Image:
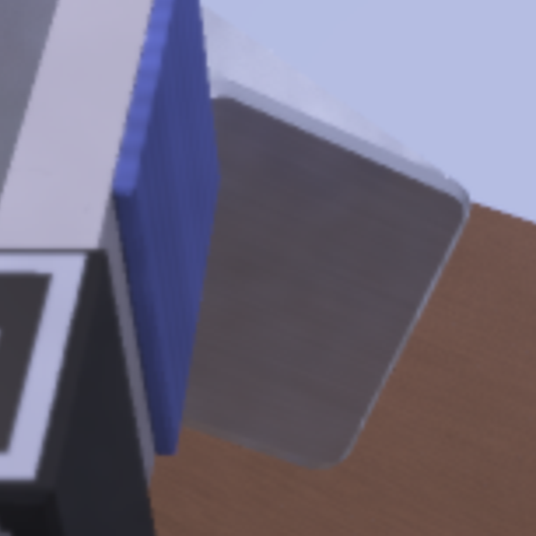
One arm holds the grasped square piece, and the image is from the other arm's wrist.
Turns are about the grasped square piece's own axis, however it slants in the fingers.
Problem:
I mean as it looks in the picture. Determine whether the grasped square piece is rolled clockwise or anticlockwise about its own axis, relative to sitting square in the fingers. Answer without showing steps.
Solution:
Clockwise

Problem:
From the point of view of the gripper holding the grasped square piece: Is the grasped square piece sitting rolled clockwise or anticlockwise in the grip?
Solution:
Anticlockwise

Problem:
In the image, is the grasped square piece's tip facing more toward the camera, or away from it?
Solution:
Toward
